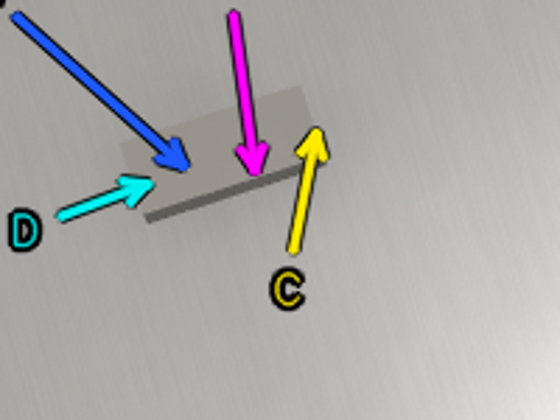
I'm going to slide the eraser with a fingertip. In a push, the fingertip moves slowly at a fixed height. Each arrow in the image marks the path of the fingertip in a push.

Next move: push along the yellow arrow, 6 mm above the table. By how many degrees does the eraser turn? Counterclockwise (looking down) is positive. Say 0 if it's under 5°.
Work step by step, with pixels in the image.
The push goes from (293, 249) to (316, 133).
In the image, it goes mostly up.
The center of mass is at (223, 154).
The push's line passes right of the center of mass.
Pushing up, right of the center of mass, turns it counterclockwise.
Answer: 28
